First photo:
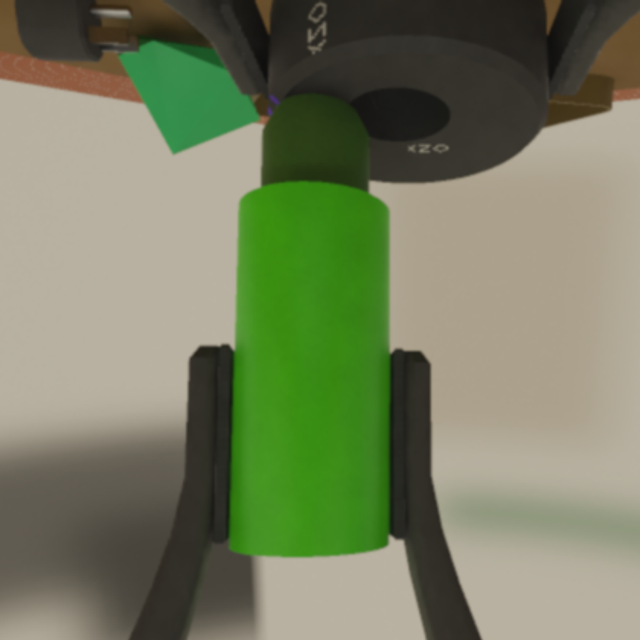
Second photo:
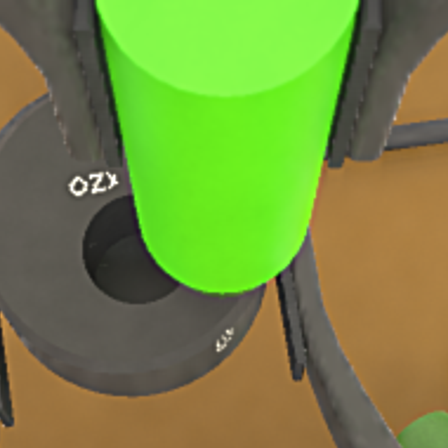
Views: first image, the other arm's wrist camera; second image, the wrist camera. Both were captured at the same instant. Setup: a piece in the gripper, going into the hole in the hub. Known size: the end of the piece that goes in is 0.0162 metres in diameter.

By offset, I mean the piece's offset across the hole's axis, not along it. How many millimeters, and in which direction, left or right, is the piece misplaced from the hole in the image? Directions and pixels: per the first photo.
12.5 mm, left

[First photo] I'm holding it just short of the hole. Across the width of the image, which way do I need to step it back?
To the right.

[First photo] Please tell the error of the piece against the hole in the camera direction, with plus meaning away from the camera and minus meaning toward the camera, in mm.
-1.9 mm
